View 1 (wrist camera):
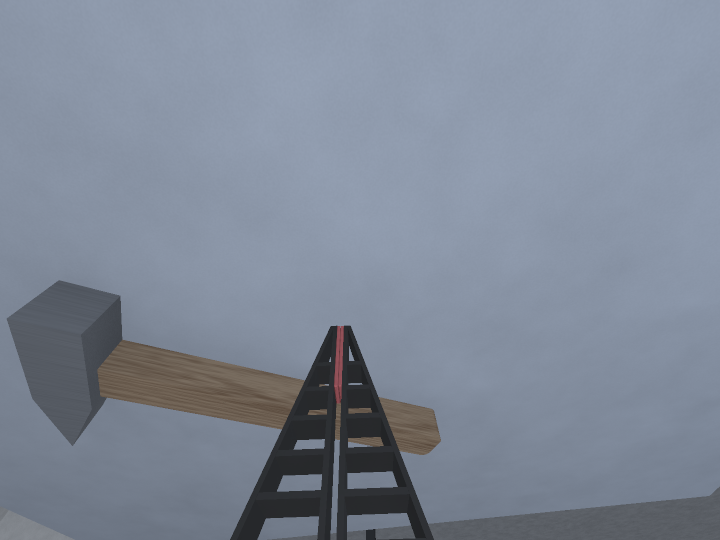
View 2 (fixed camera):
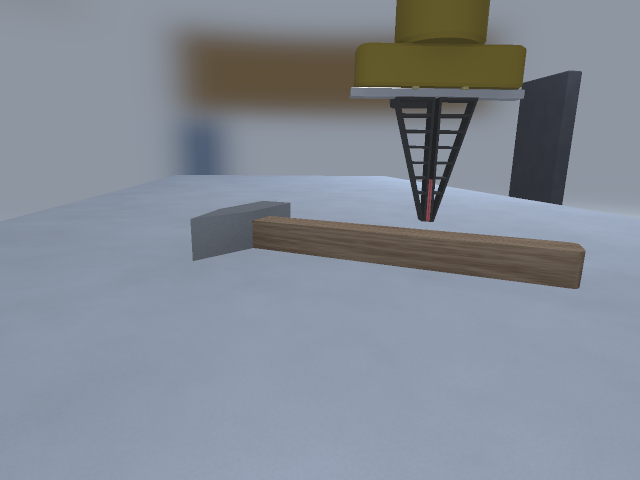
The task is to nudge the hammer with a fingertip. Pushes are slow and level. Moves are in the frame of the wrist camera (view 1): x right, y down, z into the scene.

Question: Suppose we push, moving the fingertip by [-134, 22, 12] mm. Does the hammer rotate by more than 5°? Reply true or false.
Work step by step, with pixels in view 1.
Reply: The push goes from [341, 334] to [75, 373].
In view 1, it goes mostly left.
The center of mass is at [106, 368]. Projected to the push's height, it's at [102, 373].
The push's line passes through the center of mass.
Pushing left, through the center of mass, slides it with almost no turn.
Answer: false

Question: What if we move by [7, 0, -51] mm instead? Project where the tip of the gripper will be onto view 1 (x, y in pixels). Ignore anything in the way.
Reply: [353, 371]

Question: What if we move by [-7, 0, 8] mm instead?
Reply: [327, 331]

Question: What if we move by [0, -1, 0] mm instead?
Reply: [341, 333]

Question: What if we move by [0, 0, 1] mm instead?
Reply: [341, 334]

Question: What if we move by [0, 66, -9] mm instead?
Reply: [340, 490]

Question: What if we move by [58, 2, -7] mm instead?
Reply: [471, 342]
